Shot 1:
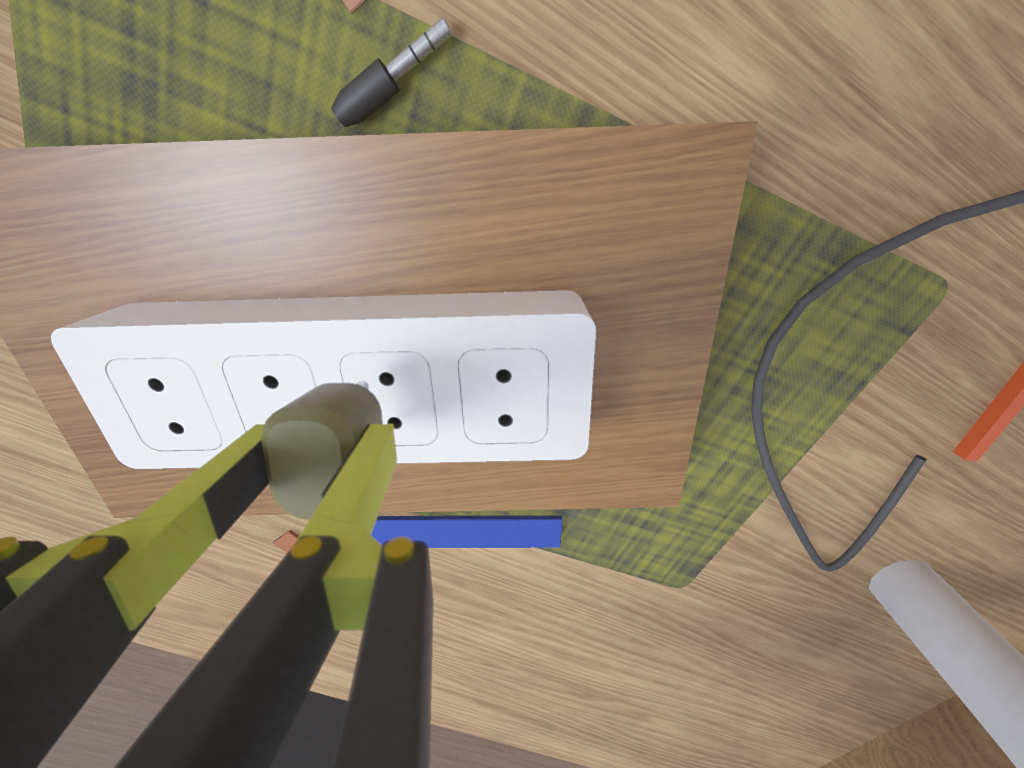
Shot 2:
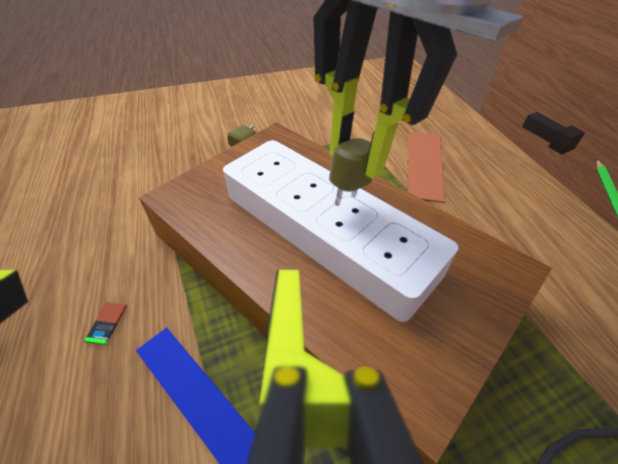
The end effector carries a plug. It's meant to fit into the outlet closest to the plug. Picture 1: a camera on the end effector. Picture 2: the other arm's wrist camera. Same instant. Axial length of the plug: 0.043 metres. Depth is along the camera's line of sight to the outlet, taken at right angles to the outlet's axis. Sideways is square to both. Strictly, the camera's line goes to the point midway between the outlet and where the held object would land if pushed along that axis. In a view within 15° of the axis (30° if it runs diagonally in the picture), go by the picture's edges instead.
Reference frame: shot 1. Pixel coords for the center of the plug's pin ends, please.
(365, 412)

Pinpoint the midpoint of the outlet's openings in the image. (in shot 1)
(390, 401)

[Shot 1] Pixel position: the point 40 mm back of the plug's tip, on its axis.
(311, 465)

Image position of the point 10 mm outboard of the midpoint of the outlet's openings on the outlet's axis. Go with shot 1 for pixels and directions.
(383, 415)

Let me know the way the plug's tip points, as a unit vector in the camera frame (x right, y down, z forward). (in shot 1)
[0.01, -0.27, 0.96]

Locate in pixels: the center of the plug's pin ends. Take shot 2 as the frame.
(345, 200)

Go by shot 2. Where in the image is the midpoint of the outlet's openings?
(347, 217)

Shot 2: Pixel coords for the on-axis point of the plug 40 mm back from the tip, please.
(357, 150)

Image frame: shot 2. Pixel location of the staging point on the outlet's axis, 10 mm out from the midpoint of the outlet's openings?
(348, 207)

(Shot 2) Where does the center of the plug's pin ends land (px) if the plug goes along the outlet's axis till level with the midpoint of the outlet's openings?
(344, 212)

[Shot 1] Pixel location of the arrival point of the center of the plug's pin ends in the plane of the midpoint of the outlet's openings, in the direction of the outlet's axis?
(375, 395)

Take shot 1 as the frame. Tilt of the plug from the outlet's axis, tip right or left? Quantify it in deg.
Right, 7°

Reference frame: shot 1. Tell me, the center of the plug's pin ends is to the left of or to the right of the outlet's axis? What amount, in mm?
Left, 5.9 mm

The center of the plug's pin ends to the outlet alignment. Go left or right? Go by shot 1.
Right

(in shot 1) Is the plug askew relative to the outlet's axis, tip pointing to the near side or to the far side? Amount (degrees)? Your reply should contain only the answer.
Far side, 10°

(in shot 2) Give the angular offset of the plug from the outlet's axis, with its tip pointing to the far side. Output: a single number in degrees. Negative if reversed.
-10

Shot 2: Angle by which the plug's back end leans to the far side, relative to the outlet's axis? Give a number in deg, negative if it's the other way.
10
